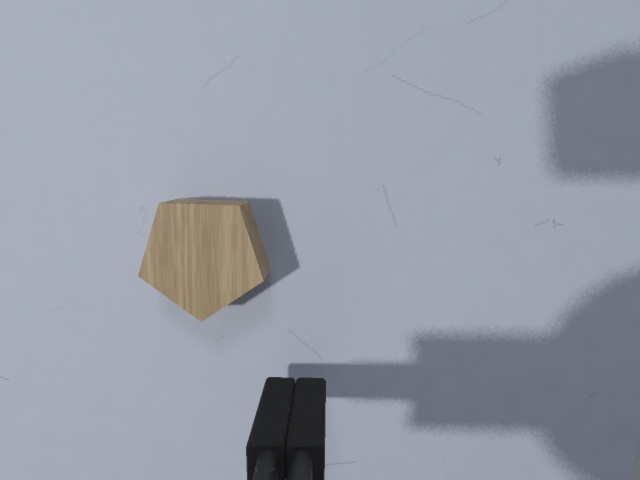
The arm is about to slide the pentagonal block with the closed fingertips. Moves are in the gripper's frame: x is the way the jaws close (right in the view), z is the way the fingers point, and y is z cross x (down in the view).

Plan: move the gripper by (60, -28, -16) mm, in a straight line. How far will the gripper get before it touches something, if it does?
All the way

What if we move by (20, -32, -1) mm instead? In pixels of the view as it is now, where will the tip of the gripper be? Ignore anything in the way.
(362, 298)

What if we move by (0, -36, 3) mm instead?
(295, 282)
